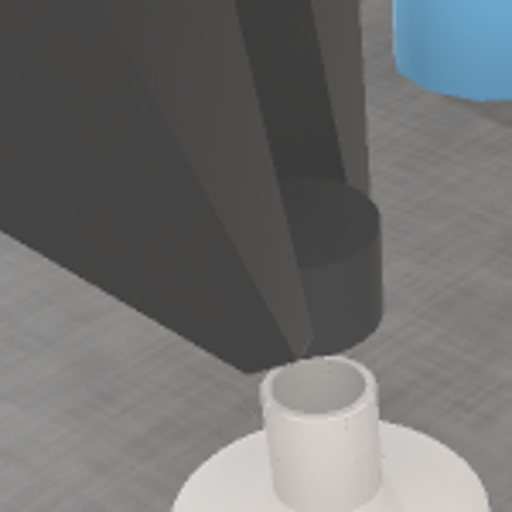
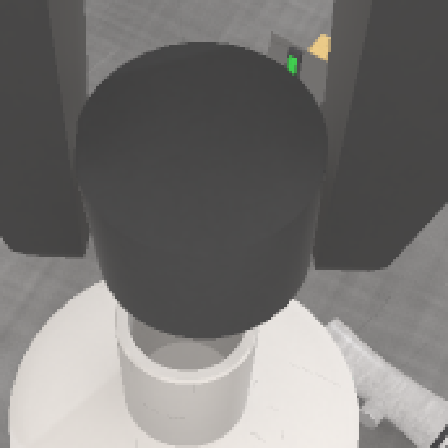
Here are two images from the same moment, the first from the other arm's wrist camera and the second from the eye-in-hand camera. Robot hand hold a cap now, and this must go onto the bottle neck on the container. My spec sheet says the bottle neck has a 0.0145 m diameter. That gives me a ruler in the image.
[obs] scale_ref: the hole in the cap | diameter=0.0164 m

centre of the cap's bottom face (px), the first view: [304, 311]
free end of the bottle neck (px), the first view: [318, 385]
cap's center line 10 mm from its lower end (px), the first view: [297, 236]
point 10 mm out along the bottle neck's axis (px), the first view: [311, 314]
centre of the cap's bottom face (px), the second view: [204, 244]
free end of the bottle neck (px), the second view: [187, 317]
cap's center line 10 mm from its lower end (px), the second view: [201, 162]
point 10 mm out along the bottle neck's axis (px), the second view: [188, 252]
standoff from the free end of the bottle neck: 9.3 mm
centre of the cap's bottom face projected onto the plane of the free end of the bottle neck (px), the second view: [202, 305]
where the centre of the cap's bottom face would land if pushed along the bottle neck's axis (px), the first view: [310, 377]

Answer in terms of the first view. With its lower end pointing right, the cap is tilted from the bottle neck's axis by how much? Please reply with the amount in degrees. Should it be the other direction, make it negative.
-1

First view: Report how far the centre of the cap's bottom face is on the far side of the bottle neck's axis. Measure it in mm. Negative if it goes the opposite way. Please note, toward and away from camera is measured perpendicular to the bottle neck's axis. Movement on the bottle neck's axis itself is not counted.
1.9

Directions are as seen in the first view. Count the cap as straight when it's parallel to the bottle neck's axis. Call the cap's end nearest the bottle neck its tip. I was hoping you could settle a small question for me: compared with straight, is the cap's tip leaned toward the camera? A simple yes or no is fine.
No

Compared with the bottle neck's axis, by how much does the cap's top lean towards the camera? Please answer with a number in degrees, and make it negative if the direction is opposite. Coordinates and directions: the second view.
2
